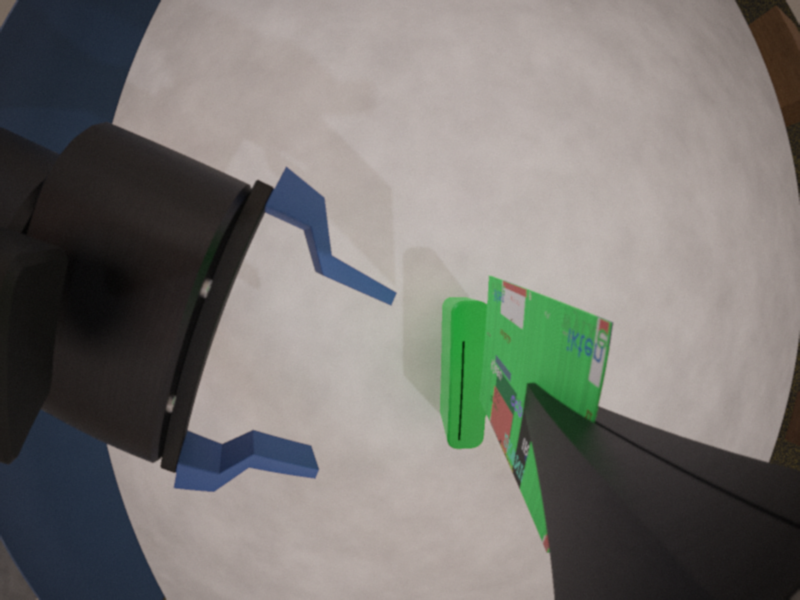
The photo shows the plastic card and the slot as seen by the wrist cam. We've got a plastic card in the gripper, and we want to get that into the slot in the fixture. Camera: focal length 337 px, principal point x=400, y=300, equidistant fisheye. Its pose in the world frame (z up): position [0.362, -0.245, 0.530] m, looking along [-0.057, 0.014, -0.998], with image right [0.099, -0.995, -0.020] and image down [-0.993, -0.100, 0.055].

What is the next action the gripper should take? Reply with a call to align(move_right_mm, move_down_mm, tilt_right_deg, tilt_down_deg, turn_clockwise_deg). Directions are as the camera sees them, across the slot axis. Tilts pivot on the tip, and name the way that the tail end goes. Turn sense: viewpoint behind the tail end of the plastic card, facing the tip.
align(-4.6, 32.5, 0, -6, -1)
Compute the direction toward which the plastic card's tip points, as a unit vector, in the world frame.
[0.10, 0.01, -0.99]
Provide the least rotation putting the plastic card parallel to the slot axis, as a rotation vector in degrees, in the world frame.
[-1, 6, 0]
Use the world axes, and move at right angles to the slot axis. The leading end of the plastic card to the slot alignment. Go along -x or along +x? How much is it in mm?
-x, 32.8 mm
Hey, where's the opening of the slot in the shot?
x=461, y=393
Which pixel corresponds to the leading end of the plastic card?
x=485, y=340
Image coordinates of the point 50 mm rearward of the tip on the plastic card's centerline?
x=524, y=388
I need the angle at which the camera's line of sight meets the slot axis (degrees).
21°
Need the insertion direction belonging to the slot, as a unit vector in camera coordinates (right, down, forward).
[0.02, -0.06, 1.00]
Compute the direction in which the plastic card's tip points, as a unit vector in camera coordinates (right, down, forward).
[0.02, -0.16, 0.99]
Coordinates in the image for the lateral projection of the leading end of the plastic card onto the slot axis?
x=471, y=413
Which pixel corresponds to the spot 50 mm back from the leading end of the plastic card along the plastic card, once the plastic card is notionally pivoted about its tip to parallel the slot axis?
x=526, y=371
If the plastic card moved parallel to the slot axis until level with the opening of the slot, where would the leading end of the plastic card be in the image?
x=472, y=330
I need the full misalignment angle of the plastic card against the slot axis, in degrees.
6°
